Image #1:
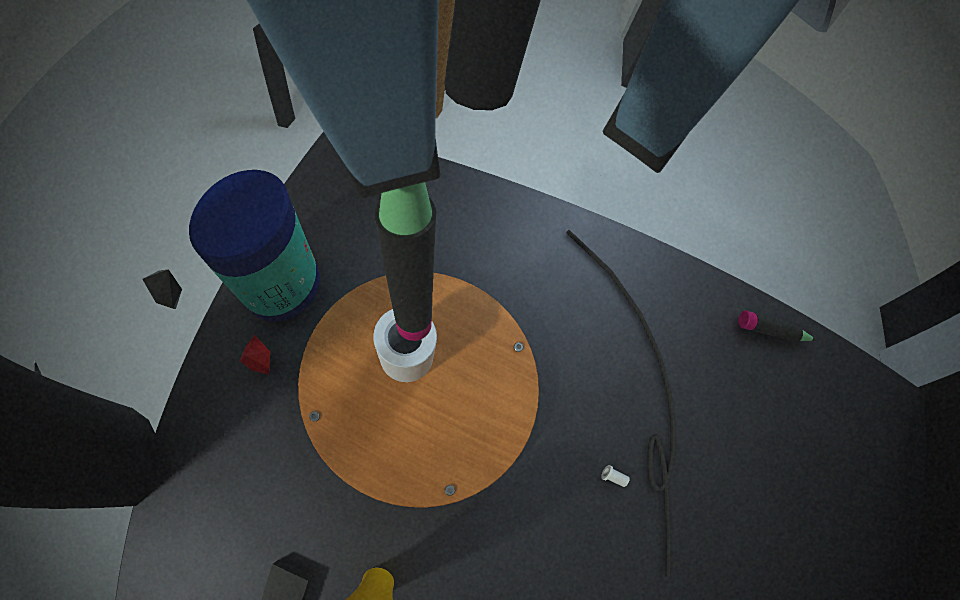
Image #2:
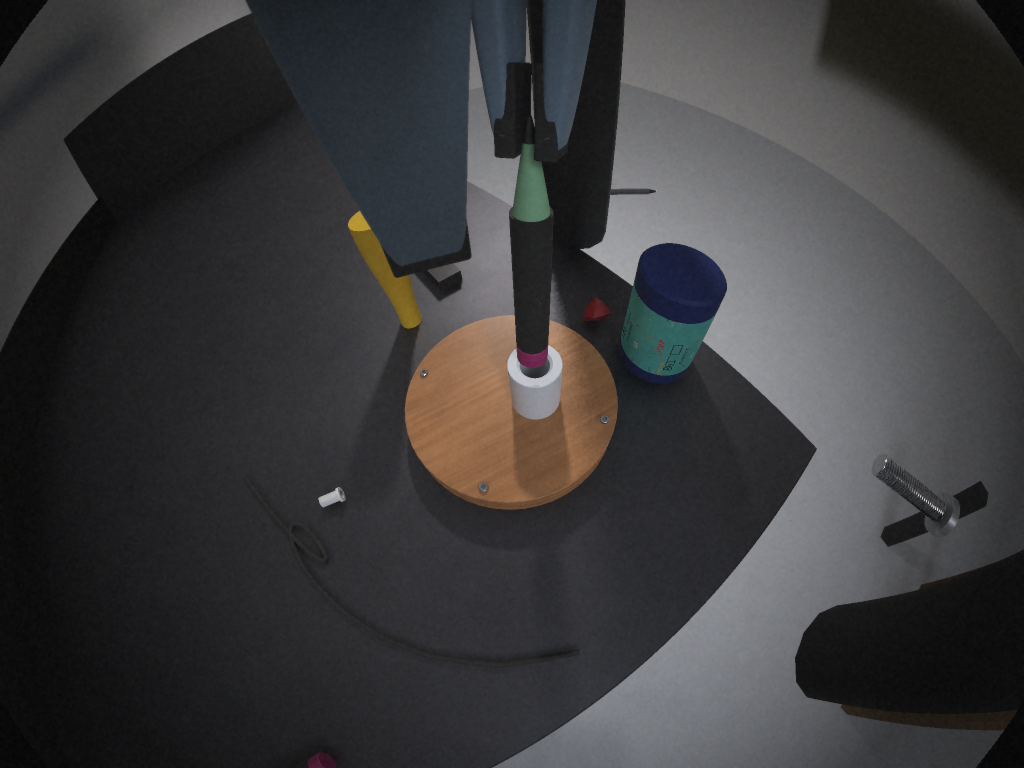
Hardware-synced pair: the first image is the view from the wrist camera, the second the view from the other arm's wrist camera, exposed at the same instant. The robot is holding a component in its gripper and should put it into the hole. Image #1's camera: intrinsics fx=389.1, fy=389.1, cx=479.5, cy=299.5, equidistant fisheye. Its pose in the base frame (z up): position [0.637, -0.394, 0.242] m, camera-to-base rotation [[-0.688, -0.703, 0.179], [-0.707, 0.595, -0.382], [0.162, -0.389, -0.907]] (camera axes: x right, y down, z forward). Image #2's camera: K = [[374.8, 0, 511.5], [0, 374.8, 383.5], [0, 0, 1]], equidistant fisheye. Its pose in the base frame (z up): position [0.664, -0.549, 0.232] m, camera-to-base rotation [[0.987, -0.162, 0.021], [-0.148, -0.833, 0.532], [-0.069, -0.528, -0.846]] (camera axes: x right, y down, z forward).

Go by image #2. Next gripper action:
Shift the component 1.2 mm right and 4.5 mm away from the camera. Then guide it straight in.
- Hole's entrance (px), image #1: (405, 335)
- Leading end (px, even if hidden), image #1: (414, 324)
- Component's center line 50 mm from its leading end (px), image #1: (409, 275)
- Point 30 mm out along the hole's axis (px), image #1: (403, 314)
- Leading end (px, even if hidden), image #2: (532, 356)
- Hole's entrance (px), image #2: (534, 363)
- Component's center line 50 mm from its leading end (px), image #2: (532, 285)
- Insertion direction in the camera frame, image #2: [0.07, 0.53, 0.85]
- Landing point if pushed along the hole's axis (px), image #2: (532, 370)
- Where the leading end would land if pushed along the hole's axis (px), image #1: (414, 333)
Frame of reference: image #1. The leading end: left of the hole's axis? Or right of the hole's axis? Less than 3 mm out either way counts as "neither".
Right
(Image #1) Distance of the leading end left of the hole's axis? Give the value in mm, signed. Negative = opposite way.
-4.4
